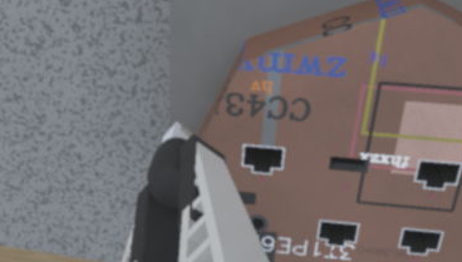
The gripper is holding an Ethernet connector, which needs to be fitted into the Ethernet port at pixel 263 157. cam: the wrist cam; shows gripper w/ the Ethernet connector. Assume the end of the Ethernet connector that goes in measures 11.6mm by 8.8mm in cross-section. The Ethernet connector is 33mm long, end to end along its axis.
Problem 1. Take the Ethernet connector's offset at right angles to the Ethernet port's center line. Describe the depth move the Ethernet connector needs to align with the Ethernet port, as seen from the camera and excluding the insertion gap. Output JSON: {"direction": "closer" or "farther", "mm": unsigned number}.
{"direction": "farther", "mm": 1.7}
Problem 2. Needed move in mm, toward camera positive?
-1.7 mm
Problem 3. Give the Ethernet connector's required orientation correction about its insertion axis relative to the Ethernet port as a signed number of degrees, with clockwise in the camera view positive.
-37°
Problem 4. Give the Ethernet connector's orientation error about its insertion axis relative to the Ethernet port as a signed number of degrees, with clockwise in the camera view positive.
37°
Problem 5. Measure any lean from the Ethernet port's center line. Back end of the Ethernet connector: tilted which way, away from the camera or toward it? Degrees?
Toward the camera, 6°
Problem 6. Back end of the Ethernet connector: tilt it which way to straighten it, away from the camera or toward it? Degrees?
Away from the camera, 6°
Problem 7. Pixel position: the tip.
x=184, y=139
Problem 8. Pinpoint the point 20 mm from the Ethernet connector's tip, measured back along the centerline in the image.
x=177, y=167
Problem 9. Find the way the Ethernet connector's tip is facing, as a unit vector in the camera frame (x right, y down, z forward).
[0.08, -0.43, 0.90]
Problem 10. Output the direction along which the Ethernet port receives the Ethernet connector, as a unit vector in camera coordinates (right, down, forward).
[0.12, -0.51, 0.85]
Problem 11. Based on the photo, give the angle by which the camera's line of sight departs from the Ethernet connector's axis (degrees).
24
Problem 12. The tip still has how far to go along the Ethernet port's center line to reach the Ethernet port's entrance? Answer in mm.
1.6 mm
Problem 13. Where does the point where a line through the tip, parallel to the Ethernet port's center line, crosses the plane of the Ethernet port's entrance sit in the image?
x=185, y=137
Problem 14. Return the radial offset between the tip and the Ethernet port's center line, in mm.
25.4
